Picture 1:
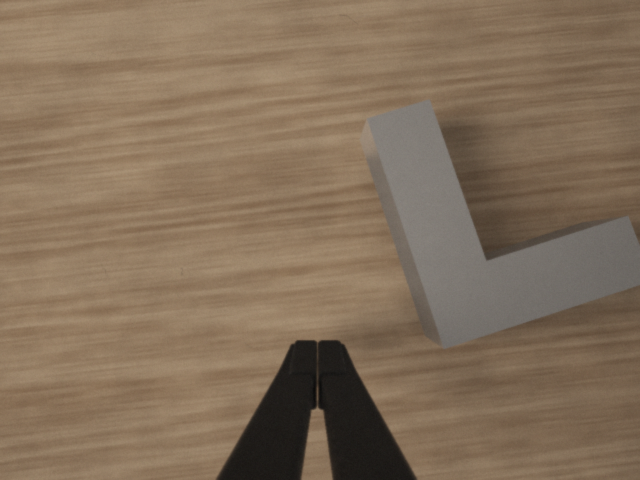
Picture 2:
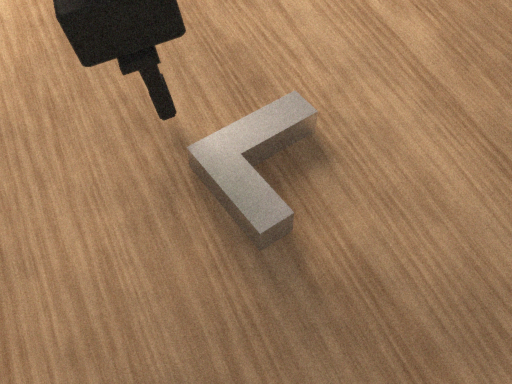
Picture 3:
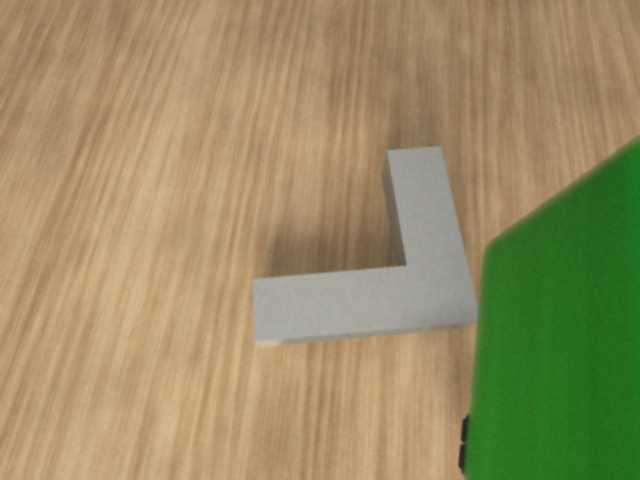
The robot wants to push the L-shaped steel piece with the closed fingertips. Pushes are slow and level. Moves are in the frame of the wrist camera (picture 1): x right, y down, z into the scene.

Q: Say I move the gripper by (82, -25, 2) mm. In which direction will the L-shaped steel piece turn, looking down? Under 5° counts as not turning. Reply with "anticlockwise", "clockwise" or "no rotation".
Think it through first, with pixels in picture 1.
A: The push goes from (317, 355) to (523, 290).
In picture 1, it goes mostly right.
The center of mass is at (473, 241). Projected to the push's height, it's at (478, 241).
The push's line passes below the center of mass.
Pushing right, below the center of mass, turns it counterclockwise.
Answer: anticlockwise
